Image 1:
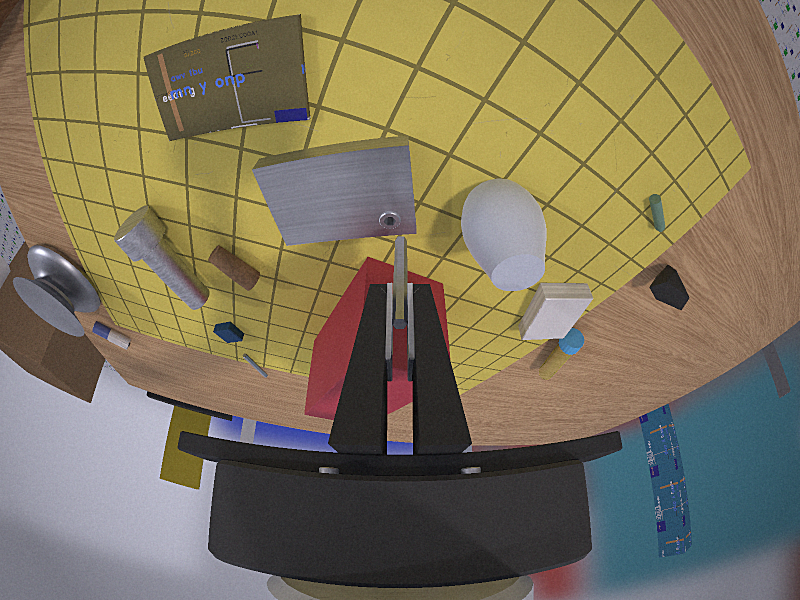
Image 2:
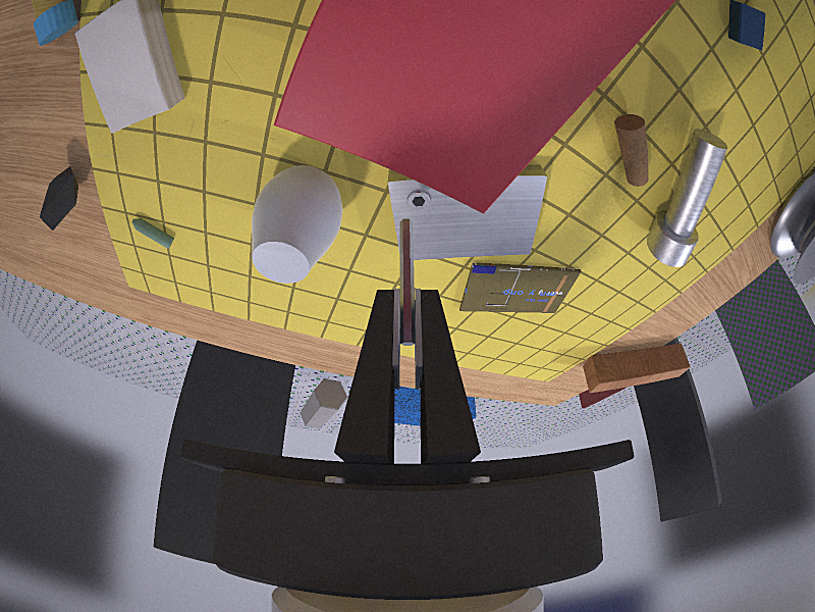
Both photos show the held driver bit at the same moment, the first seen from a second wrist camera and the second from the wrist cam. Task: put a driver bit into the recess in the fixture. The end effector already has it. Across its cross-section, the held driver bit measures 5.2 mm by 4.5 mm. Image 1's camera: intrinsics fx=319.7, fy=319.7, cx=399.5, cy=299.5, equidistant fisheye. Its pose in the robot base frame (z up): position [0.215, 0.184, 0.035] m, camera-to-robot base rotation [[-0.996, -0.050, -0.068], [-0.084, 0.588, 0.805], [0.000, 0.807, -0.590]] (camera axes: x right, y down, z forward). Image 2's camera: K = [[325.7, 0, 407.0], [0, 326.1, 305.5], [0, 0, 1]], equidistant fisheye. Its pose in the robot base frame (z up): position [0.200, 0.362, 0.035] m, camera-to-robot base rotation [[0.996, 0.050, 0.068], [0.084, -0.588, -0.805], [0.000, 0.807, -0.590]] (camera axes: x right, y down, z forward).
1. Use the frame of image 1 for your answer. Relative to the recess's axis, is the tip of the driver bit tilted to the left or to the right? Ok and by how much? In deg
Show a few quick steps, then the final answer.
Tip at [401, 240]
50 mm back along its center line: [399, 323]
If it were straight, that would be at [401, 341]
The difference has a component of 2.5 px to the left
At about 3.03 px/mm, that's 2.5 / 3.03 = 0.8 mm
Its back end leans asin(0.8 / 50) = 1° that way, so its tip points to the right
=> 1° right
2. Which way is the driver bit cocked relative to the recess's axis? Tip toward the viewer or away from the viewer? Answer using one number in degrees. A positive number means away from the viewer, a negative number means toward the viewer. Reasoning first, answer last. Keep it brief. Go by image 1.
If it were straight, the driver bit would be seen about 43° from end-on
It's seen about 31° from end-on
Its back end leans 43 - 31 = 12° toward the viewer, so its tip points away from the viewer
=> +12
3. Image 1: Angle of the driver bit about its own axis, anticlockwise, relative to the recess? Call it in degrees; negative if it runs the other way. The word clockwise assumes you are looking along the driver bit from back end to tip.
-6
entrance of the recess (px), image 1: [389, 221]
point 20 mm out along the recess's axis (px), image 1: [388, 251]
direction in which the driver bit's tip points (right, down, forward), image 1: [0.01, -0.67, 0.74]
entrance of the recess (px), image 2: [418, 201]
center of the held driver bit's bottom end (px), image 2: [406, 221]
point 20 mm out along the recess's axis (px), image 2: [419, 231]
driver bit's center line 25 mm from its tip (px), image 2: [406, 275]
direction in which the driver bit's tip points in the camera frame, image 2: [-0.01, -0.91, 0.41]
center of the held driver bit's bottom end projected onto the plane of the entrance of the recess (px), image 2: [406, 202]
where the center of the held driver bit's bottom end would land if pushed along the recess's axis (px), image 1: [401, 220]
